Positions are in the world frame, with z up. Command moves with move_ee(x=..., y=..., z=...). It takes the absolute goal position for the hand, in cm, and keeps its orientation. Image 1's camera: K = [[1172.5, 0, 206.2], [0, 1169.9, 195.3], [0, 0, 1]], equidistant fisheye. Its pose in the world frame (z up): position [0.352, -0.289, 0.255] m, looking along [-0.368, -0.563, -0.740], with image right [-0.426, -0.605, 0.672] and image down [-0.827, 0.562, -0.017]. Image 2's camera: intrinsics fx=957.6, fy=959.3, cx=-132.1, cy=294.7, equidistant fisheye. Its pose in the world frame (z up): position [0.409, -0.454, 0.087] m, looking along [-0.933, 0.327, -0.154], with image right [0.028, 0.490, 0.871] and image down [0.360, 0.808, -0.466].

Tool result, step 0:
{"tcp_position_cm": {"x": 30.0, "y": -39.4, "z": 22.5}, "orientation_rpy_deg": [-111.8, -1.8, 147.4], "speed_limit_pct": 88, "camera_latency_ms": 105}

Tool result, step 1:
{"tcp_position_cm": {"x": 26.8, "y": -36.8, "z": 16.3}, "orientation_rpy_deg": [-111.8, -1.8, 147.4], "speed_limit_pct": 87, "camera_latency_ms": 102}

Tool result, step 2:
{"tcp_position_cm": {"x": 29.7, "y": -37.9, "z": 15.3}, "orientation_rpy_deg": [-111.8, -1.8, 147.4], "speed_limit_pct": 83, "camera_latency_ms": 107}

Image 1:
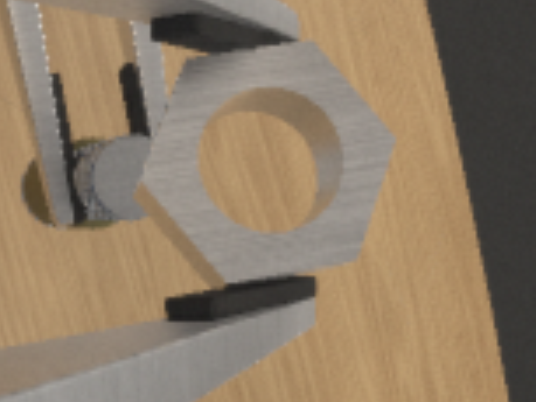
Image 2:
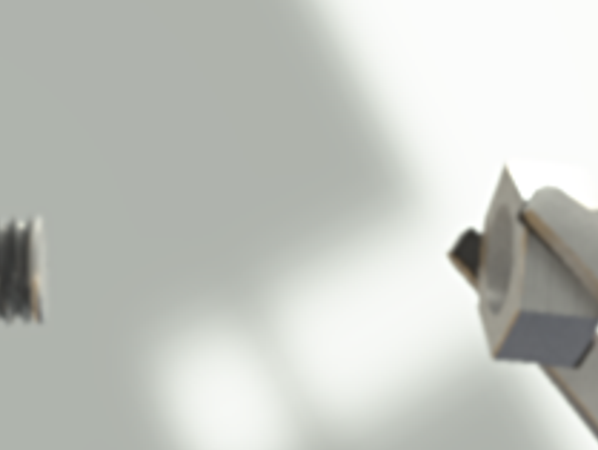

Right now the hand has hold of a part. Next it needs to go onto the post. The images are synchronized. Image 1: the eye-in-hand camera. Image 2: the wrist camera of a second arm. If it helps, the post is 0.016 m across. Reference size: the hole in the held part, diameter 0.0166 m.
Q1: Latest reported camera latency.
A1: 107 ms

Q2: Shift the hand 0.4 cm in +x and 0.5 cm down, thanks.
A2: move_ee(x=30.1, y=-37.9, z=14.8)

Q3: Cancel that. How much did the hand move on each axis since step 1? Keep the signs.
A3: {"x": 2.9, "y": -1.1, "z": -1.0}

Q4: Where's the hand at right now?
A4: {"x": 29.7, "y": -37.9, "z": 15.3}
